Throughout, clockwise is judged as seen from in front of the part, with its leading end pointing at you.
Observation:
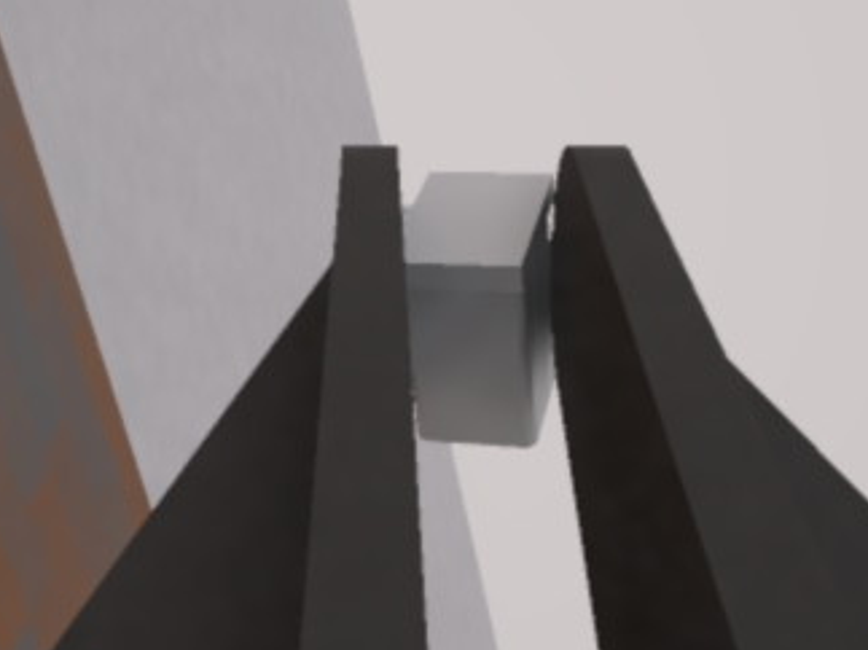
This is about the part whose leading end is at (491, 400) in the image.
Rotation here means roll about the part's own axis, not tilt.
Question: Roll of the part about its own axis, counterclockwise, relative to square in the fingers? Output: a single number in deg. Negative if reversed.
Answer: 16

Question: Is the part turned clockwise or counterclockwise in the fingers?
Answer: counterclockwise
